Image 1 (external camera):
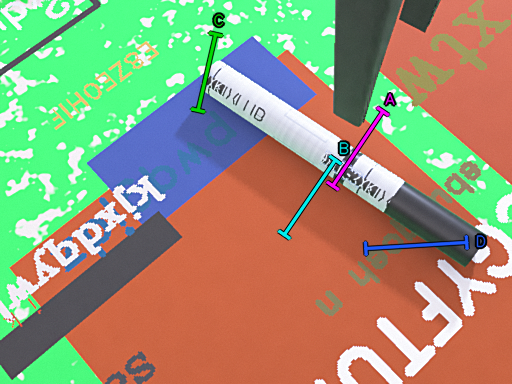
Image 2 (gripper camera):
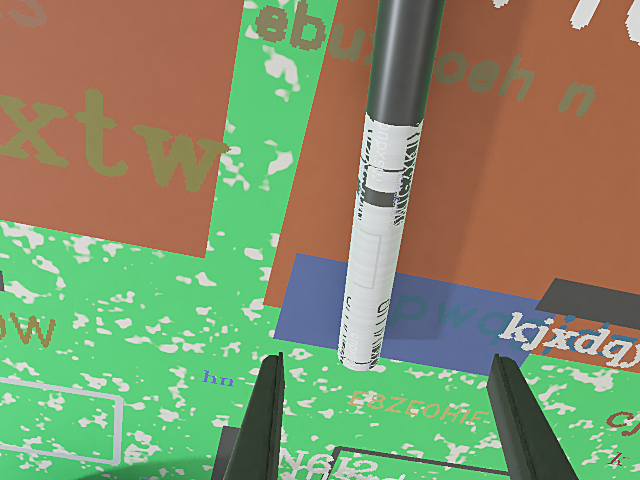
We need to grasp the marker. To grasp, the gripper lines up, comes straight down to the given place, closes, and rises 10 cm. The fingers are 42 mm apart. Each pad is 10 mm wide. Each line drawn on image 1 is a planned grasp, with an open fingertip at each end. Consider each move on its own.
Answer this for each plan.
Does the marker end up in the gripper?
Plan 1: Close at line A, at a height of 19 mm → No
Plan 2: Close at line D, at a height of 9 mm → No
